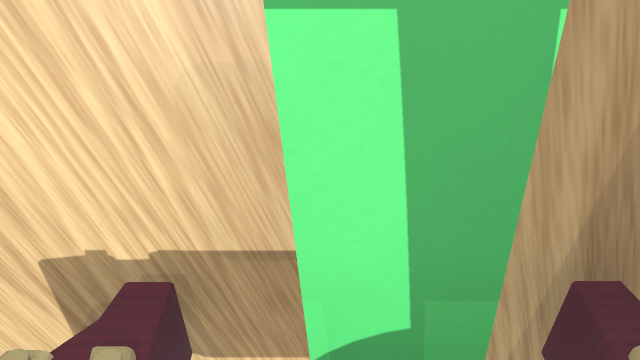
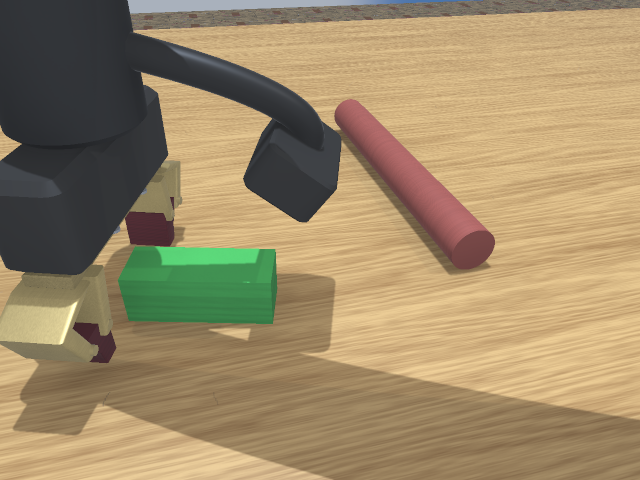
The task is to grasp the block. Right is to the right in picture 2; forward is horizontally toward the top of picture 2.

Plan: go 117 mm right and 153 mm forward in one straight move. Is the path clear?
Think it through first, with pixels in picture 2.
Path of the gripper's tip: [124, 289] to [338, 160]
Height above the table: 7 mm to 7 mm
After 28 mm, a finger hits the block at [126, 311].
Answer: No.
